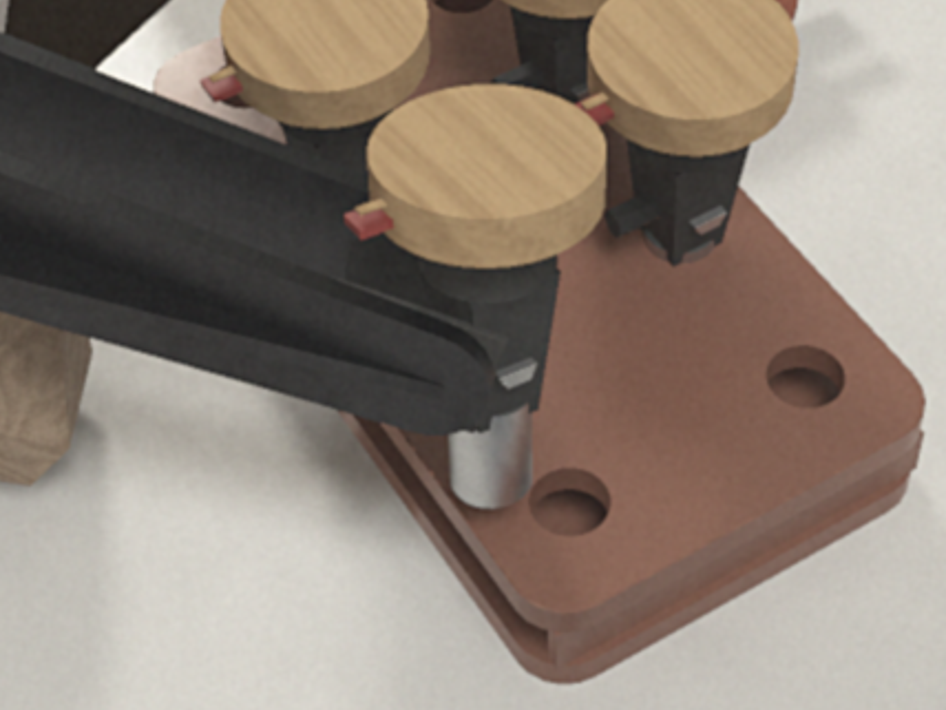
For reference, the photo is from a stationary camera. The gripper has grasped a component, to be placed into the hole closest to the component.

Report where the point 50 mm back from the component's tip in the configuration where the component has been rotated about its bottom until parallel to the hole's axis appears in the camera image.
(486,318)

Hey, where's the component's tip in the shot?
(491,481)

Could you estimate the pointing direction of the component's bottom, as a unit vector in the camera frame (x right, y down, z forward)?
[0.00, 0.78, 0.62]

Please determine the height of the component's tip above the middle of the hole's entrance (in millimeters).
7.1 mm

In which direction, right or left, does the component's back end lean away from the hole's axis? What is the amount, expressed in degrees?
0°

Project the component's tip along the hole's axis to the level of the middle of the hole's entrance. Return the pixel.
(492,502)

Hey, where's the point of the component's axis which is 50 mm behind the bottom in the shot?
(488,273)

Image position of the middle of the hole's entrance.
(569,501)

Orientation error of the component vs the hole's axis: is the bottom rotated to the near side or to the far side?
near side

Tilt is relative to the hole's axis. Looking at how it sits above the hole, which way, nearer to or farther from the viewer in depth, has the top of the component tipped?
Away from the viewer

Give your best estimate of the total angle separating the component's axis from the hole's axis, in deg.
13°
